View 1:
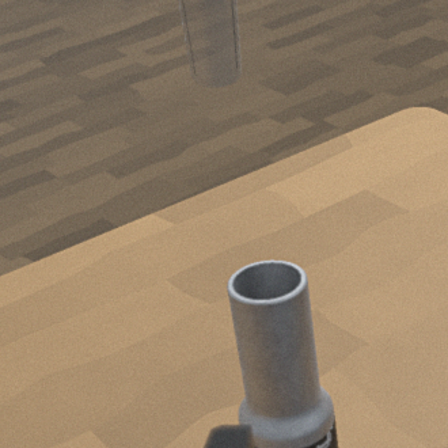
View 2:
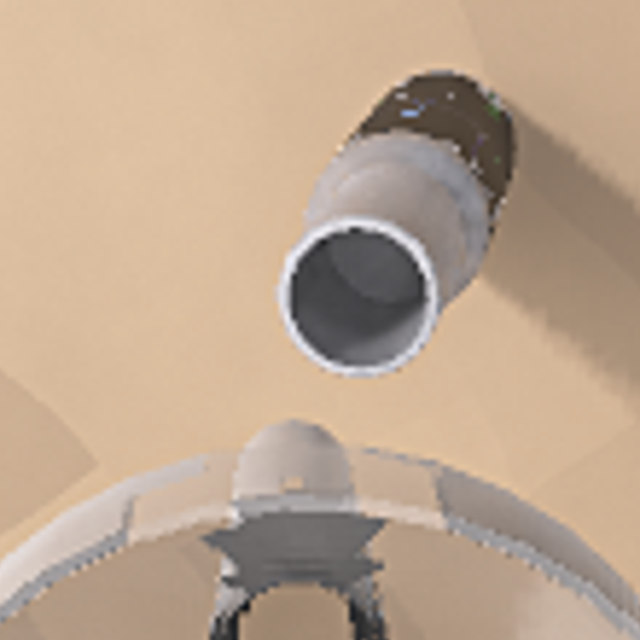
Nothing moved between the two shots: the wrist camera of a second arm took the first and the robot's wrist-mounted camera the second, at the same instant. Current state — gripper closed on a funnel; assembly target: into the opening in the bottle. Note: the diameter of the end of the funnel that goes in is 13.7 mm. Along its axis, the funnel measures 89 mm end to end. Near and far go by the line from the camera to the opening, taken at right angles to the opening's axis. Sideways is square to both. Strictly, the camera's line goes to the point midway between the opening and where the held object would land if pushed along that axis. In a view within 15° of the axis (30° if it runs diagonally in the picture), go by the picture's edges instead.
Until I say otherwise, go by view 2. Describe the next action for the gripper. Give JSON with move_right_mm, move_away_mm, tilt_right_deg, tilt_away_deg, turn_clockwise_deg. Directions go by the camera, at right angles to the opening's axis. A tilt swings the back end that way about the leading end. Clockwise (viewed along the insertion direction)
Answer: {"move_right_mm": -2.7, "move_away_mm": -3.5, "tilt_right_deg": -7, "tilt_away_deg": 7, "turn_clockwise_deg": 0}
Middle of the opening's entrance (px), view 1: (267,280)
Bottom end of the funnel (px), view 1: (216,73)
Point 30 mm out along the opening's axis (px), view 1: (251,170)
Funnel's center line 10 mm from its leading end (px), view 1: (211,31)
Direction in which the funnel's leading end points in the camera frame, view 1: [0.01, 0.67, 0.74]
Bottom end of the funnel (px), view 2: (293,475)
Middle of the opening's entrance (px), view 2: (358,299)
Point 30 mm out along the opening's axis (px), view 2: (321,364)
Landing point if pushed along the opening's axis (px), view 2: (364,334)
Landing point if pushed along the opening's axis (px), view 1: (249,284)
